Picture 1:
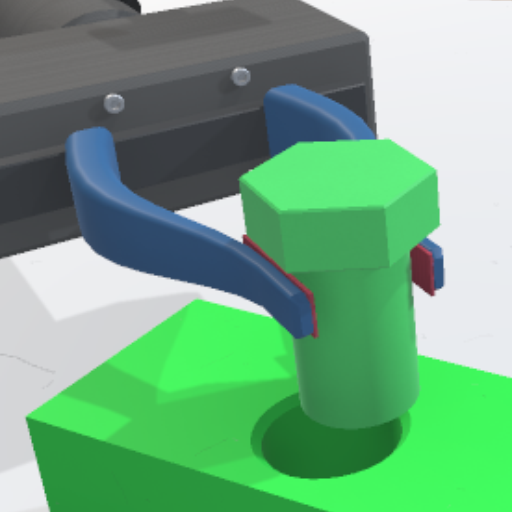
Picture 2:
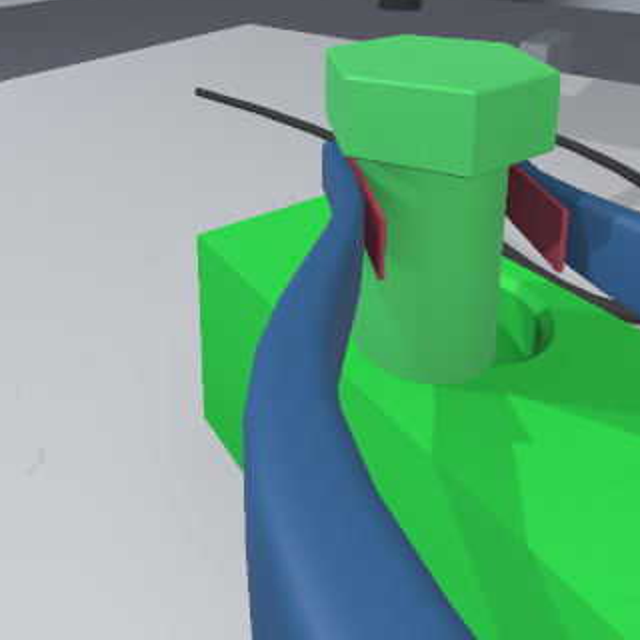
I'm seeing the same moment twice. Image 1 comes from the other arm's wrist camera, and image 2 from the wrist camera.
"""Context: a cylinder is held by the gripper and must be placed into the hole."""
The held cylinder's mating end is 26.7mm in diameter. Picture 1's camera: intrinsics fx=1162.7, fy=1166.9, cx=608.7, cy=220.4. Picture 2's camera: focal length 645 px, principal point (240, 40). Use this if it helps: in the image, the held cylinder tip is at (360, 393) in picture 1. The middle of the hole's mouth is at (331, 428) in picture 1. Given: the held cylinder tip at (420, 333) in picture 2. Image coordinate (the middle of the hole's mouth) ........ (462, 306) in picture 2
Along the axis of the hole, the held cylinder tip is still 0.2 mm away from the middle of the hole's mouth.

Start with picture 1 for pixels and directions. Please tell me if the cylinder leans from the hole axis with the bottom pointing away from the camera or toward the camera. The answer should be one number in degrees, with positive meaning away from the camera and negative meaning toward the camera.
0.0

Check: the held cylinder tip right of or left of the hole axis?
right

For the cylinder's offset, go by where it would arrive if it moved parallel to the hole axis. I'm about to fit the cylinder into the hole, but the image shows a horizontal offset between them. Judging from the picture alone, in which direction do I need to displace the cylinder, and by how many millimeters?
Left, 7.0 mm.

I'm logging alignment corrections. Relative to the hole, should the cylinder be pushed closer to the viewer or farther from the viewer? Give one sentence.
It should be pushed closer to the viewer.

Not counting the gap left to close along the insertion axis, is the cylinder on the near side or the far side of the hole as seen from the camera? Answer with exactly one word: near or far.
far
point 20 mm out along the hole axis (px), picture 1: (322, 350)
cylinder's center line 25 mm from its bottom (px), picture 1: (351, 298)
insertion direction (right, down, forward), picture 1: [-0.01, 0.89, 0.45]
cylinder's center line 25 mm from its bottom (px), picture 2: (426, 214)
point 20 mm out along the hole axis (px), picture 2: (468, 217)
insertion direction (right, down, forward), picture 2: [0.02, 0.98, 0.22]
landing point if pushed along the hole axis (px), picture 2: (420, 334)
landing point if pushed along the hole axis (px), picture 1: (360, 393)

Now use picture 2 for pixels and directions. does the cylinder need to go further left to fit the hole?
no
